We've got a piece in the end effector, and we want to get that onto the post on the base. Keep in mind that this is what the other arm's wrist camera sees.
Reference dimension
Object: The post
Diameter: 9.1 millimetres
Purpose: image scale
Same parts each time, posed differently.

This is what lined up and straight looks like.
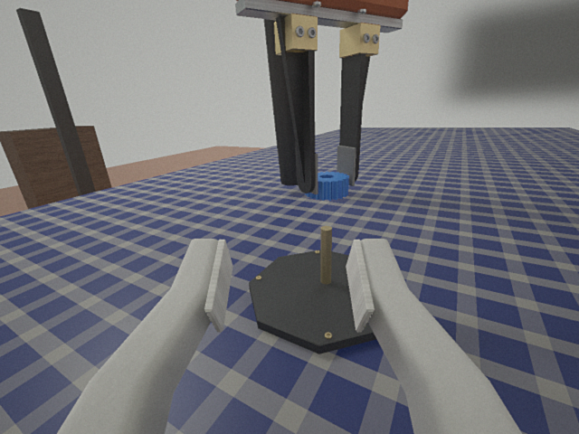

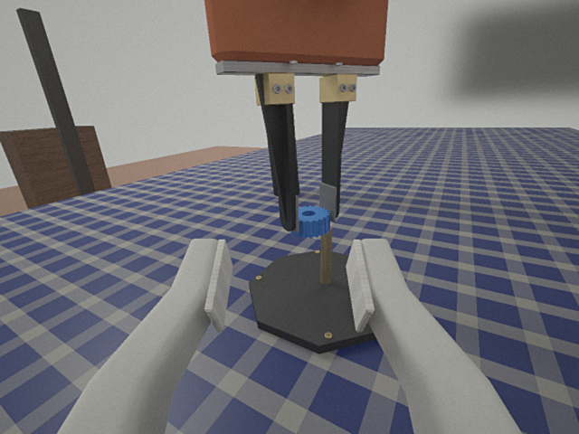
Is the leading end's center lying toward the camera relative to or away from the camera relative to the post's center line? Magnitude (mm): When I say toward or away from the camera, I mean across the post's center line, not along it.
Toward, 4 mm
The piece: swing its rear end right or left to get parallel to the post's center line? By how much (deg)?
Right, 1.6°
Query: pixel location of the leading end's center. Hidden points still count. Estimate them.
(309, 229)

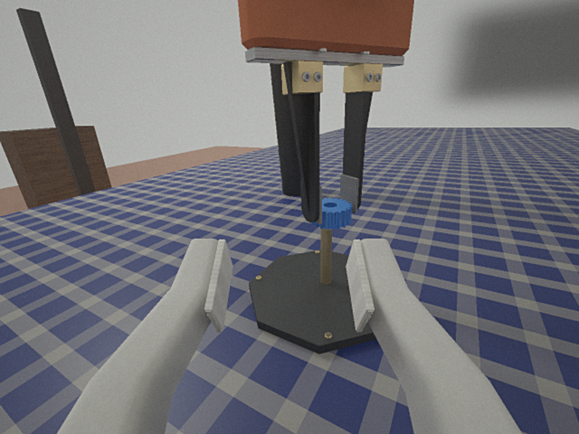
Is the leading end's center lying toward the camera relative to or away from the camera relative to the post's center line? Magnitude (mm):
0 mm
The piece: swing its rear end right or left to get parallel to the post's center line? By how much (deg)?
Right, 0.2°
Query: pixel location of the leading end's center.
(330, 220)

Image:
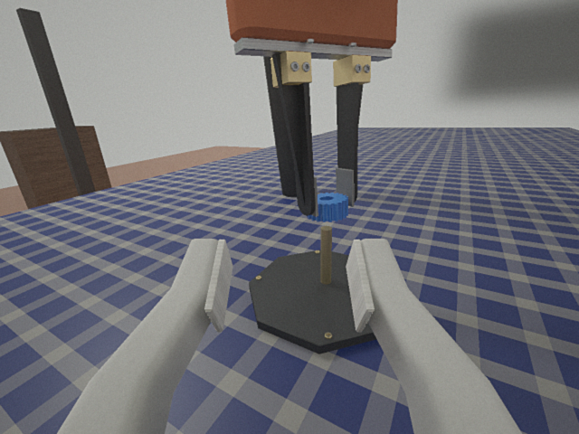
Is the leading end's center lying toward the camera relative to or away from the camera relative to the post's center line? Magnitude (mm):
Toward, 1 mm
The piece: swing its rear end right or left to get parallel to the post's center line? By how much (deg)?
Right, 3.0°
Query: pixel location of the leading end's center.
(327, 214)

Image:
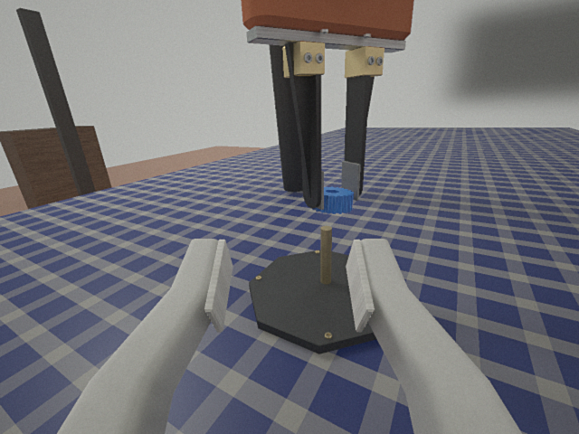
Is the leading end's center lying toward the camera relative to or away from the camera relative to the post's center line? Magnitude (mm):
Away, 2 mm
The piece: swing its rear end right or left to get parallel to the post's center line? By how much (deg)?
Left, 3.2°
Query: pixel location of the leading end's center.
(331, 208)

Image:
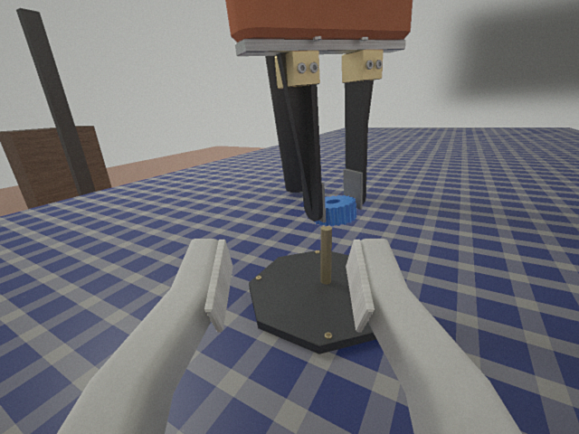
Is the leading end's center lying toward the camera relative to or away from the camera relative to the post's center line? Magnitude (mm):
Toward, 8 mm
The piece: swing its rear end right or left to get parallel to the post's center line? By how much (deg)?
Right, 6.9°
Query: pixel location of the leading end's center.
(335, 218)

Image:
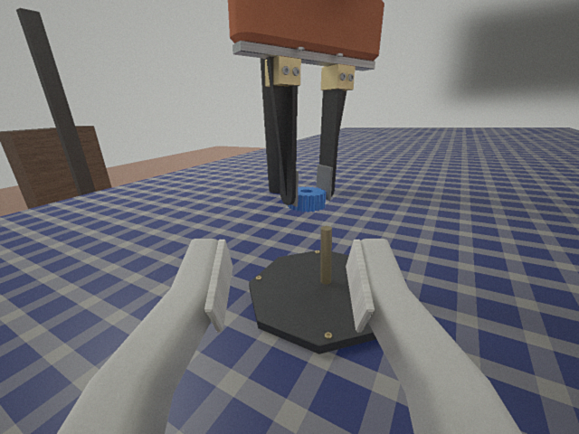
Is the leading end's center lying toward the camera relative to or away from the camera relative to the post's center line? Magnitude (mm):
Away, 21 mm
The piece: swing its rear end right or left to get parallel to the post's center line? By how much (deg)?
Left, 2.8°
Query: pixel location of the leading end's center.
(306, 206)

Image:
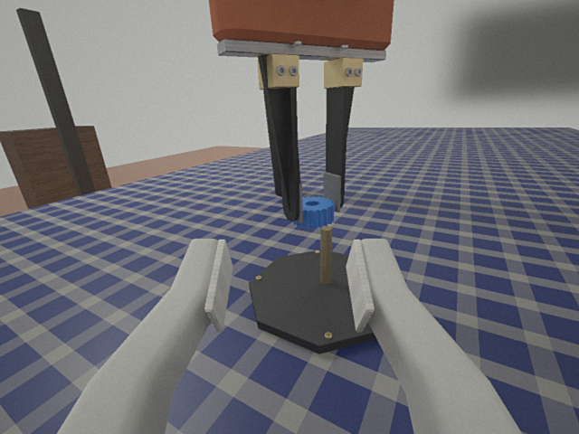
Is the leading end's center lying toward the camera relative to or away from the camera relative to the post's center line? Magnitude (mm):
Toward, 6 mm
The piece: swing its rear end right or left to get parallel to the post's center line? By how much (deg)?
Right, 1.4°
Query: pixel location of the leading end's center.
(313, 219)
